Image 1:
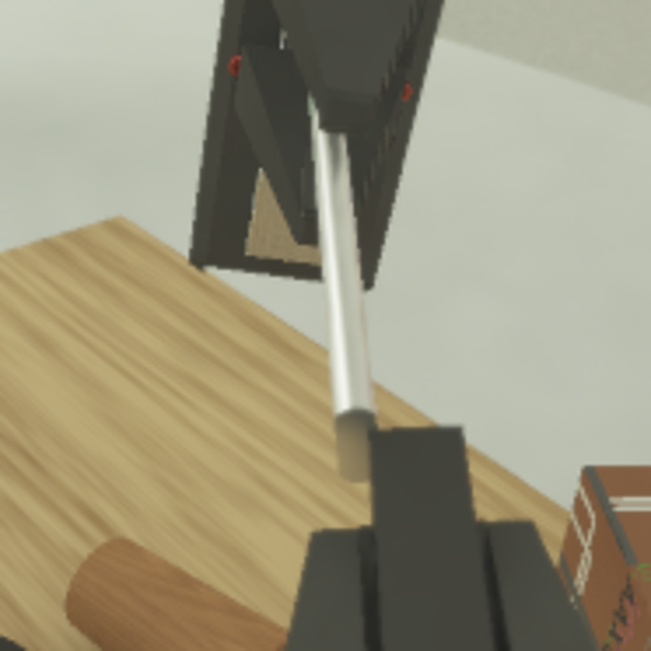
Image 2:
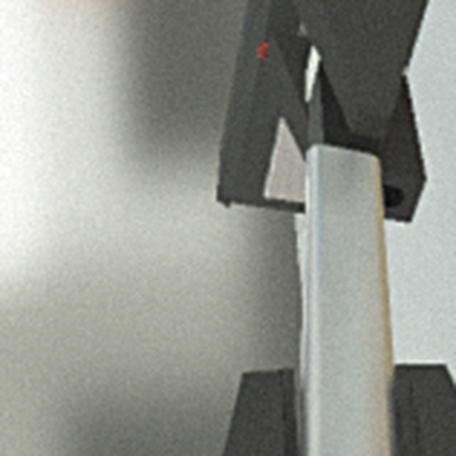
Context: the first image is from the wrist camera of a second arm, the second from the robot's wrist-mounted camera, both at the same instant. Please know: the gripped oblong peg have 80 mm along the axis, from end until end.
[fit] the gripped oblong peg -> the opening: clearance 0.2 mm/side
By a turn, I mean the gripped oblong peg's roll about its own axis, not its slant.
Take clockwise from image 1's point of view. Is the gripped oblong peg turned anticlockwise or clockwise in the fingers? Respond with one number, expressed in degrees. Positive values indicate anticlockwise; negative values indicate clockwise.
14
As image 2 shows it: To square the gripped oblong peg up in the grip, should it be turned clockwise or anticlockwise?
anticlockwise
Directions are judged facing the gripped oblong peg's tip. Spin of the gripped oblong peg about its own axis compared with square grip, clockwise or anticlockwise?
anticlockwise
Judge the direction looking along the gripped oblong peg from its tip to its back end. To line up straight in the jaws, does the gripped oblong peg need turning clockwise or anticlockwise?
clockwise
